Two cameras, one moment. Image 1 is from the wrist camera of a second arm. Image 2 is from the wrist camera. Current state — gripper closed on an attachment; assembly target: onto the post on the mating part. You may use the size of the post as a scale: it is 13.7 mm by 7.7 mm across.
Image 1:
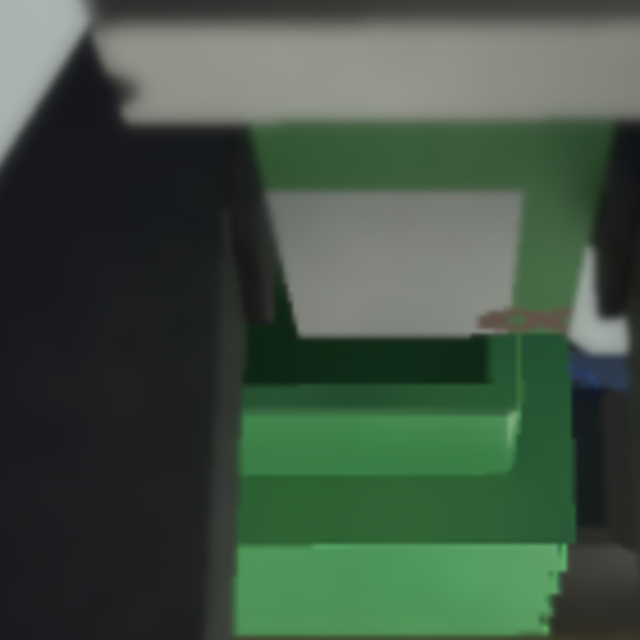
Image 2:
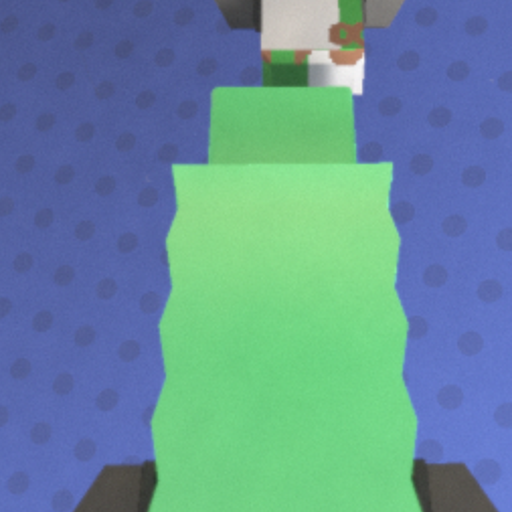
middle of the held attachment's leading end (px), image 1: [358, 306]
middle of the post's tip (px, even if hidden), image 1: [433, 265]
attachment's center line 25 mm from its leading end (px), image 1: [370, 397]
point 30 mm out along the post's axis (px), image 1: [435, 382]
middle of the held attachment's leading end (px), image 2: [282, 121]
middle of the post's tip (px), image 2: [312, 78]
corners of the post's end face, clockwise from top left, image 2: [271, 64], [354, 63], [352, 93], [271, 93]
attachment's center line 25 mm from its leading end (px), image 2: [283, 264]
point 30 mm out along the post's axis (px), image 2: [318, 243]
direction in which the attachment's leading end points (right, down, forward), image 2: [0.00, -0.78, 0.63]
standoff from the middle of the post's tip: 8.6 mm
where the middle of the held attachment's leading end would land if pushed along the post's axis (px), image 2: [281, 78]
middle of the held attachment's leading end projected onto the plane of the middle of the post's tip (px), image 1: [353, 268]
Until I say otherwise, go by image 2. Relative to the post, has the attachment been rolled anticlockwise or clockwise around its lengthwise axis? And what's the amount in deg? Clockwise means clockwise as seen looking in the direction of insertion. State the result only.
0 deg
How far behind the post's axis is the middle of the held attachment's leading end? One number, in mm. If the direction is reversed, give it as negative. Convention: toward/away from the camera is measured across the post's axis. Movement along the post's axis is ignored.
-0.2
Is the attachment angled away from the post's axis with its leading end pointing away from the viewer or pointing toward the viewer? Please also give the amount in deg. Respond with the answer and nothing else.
0 deg
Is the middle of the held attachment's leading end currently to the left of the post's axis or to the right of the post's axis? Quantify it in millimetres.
left, 4.1 mm
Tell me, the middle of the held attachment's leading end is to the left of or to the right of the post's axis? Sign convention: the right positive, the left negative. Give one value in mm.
-4.1
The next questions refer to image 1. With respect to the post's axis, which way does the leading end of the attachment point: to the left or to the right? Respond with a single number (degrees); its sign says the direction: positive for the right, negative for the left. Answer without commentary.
0
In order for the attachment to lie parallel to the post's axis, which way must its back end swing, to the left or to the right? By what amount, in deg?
0 deg
